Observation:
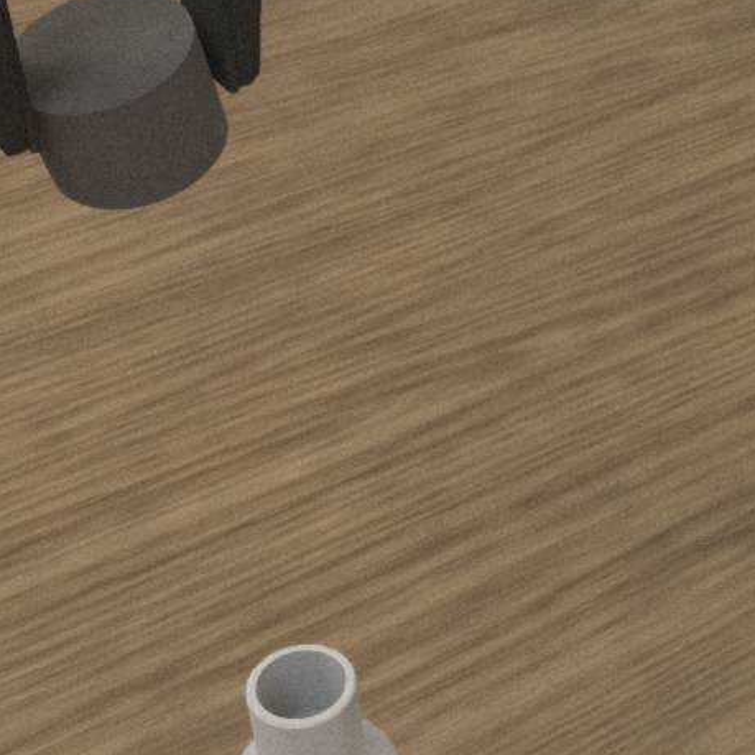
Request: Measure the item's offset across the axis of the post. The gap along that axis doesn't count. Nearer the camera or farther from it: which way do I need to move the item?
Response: Nearer the camera.
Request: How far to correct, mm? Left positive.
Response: -6.4 mm
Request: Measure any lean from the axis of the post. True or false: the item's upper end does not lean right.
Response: true
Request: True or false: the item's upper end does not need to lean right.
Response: false
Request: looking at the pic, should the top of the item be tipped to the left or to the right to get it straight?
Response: right
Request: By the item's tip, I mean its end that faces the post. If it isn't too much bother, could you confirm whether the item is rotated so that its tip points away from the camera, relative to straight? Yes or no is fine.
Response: Yes
